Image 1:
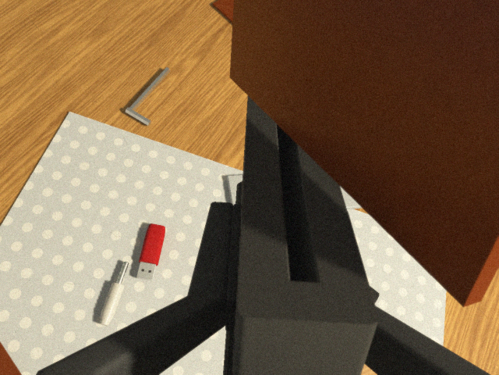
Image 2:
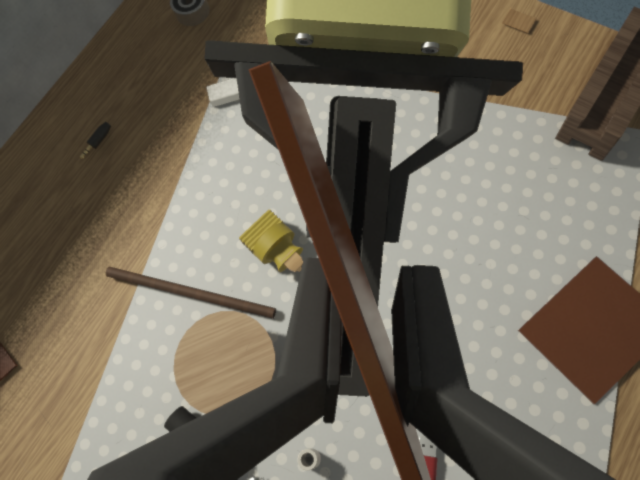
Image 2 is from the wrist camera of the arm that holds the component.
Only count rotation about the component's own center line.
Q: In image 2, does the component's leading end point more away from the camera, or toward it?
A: away
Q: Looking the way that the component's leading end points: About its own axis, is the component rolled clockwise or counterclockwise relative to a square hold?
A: counterclockwise
